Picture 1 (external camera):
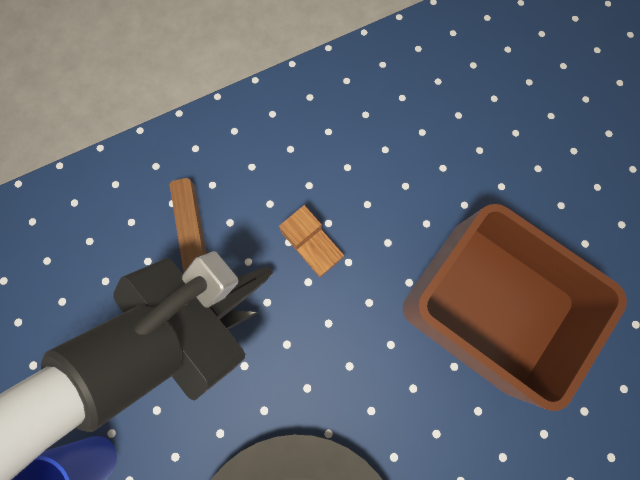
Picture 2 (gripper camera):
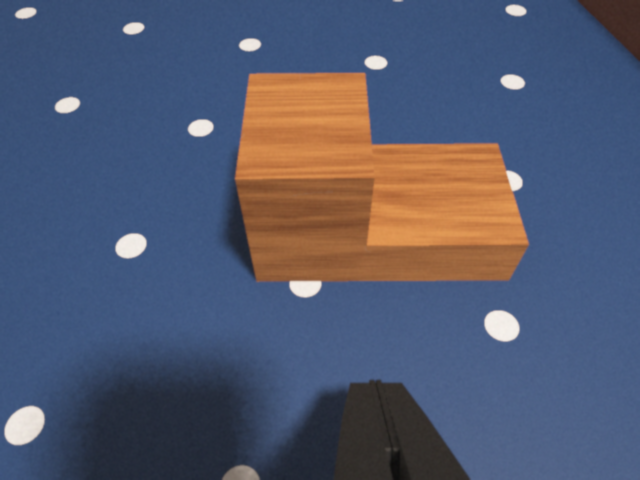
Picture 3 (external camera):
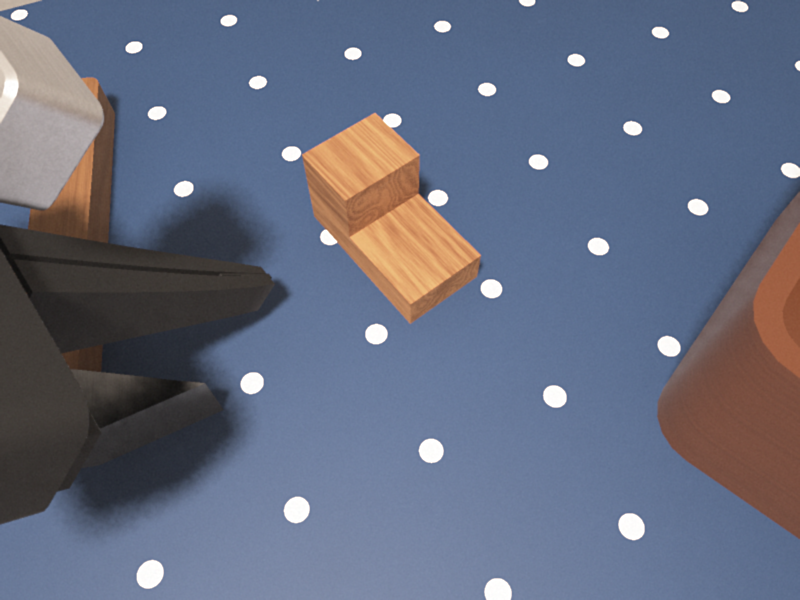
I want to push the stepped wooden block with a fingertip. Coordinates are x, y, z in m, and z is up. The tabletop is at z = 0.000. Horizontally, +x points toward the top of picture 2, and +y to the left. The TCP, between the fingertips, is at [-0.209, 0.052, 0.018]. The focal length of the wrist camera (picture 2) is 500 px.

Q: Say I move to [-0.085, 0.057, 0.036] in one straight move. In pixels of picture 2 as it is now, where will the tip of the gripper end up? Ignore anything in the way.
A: [338, 0]

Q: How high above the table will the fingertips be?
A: 0.036 m

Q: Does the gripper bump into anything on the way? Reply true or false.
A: true

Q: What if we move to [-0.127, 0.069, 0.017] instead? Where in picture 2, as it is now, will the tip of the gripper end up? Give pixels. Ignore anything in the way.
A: [298, 138]

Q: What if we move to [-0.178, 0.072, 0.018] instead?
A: [282, 280]
